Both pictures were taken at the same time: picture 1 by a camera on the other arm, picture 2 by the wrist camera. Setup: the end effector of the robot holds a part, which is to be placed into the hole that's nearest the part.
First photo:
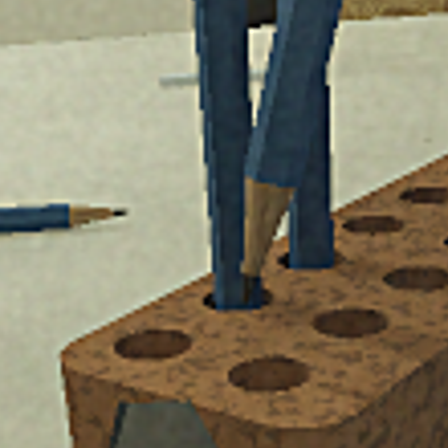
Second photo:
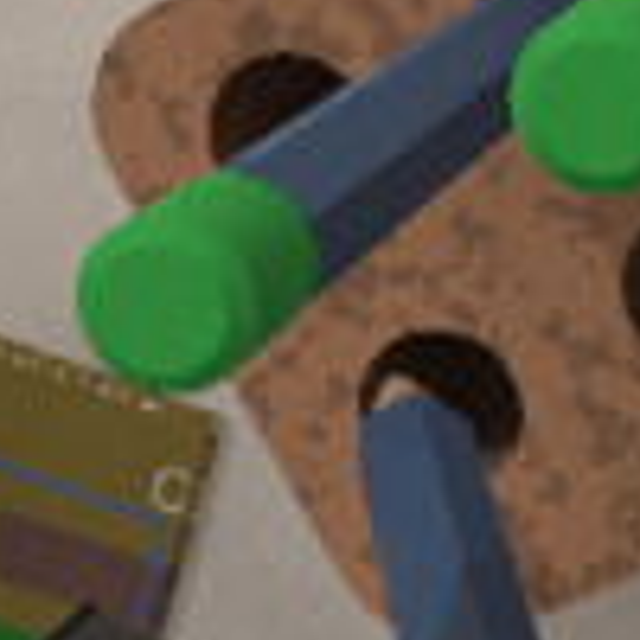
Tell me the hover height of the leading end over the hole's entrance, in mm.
9 mm
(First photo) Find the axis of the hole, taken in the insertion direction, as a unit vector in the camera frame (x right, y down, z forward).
[0.06, 0.91, 0.41]
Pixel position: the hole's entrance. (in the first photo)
(269, 374)
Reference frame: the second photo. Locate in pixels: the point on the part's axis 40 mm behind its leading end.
(447, 572)
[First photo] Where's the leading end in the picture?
(244, 303)
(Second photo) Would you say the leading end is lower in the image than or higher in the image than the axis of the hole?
higher
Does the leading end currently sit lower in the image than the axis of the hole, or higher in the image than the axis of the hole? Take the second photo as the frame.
higher
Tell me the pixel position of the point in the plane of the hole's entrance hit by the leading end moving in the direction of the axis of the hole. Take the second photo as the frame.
(424, 346)
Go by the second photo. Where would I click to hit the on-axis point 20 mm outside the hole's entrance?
(371, 488)
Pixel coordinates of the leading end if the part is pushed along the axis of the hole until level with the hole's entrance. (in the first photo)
(248, 364)
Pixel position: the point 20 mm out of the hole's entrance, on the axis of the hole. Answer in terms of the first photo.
(261, 226)
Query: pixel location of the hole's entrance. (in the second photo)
(440, 409)
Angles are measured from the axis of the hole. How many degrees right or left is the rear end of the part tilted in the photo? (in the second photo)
16° right.
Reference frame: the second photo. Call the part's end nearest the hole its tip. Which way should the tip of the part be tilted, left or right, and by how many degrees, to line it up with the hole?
Right, 16 degrees
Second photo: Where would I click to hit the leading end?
(394, 377)
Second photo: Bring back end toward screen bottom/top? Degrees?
Toward screen top, 3°
